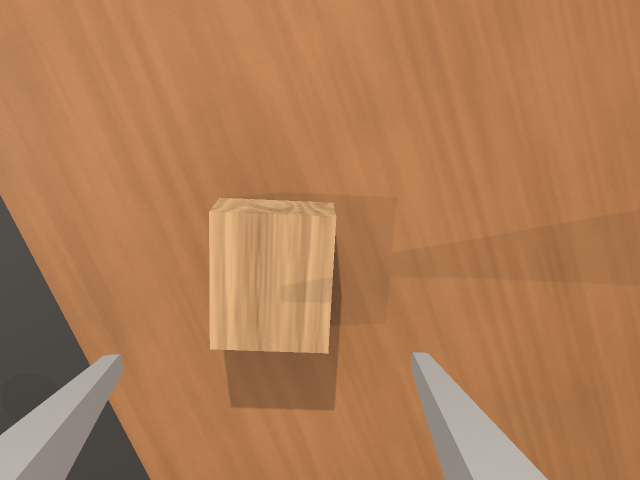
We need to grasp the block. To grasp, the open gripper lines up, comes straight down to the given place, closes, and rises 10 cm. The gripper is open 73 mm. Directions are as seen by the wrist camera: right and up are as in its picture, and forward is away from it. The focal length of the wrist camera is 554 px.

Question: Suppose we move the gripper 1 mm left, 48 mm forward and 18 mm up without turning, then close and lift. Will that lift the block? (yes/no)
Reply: yes
